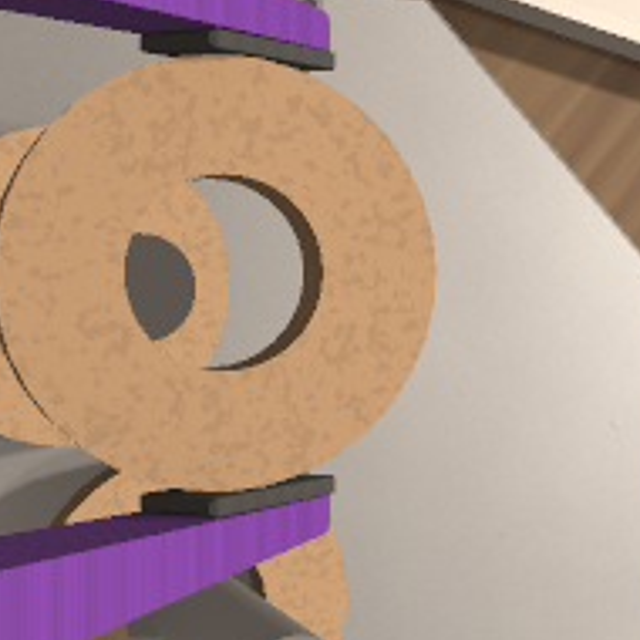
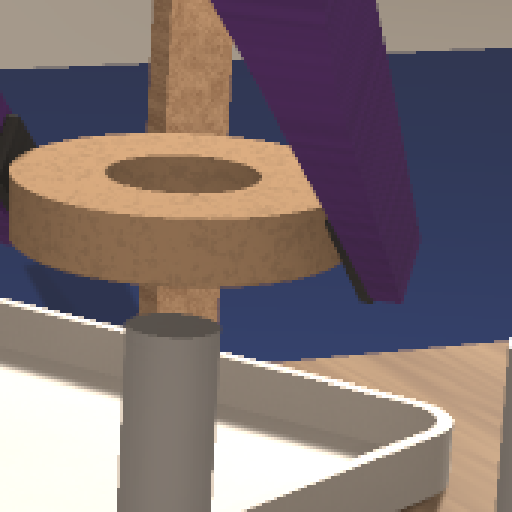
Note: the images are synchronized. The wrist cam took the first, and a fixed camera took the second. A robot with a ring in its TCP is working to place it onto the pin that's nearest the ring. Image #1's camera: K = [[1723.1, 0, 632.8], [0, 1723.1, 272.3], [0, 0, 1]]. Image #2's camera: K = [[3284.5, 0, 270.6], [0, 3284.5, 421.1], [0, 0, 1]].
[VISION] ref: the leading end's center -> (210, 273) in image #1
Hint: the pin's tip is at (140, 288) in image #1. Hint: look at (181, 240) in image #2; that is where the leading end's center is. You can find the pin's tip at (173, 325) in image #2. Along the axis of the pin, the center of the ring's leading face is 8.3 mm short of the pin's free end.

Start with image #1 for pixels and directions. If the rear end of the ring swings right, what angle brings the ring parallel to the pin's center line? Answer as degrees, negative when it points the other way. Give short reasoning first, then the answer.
Leading end at (210, 273)
10 mm back along its center line: (231, 272)
If it were straight, that would be at (235, 272)
The difference has a component of 3.8 px left
At about 11.89 px/mm, that's 3.8 / 11.89 = 0.3 mm
Its rear end leans asin(0.3 / 10) = 2° that way, so its leading end points right
Answer: 2

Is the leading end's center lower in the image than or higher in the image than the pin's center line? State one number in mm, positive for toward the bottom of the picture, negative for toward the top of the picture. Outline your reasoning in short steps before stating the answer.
Leading end at (210, 273), pin at (140, 288)
Gap along the axis ≈ 8.3 mm
Pushed straight on, it lands at (190, 273)
Its miss has a component of 15.1 px toward the top of the picture
Scale that way ≈ 10.73 px/mm
Offset = 15.1 / 10.73 = 1.4 mm
Answer: -1.4

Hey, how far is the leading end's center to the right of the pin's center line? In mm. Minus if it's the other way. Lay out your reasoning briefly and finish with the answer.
Leading end at (210, 273), pin at (140, 288)
Gap along the axis ≈ 8.3 mm
Pushed straight on, it lands at (190, 273)
Its miss has a component of 50.7 px right
Scale that way ≈ 10.93 px/mm
Offset = 50.7 / 10.93 = 4.6 mm
Answer: 4.6

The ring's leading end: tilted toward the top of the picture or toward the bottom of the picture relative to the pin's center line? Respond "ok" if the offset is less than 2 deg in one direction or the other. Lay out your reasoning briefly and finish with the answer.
Leading end at (210, 273)
10 mm back along its center line: (231, 272)
If it were straight, that would be at (235, 272)
The difference has a component of 0.4 px toward the top of the picture
At about 11.88 px/mm, that's 0.4 / 11.88 = 0.0 mm
Its rear end leans asin(0.0 / 10) = 0° that way
Answer: ok
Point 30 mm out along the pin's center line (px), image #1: (210, 291)
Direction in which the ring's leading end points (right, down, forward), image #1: [-0.41, 0.00, 0.91]
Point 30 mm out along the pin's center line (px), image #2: (187, 49)
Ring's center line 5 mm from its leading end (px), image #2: (182, 195)
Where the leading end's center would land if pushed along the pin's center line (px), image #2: (177, 314)
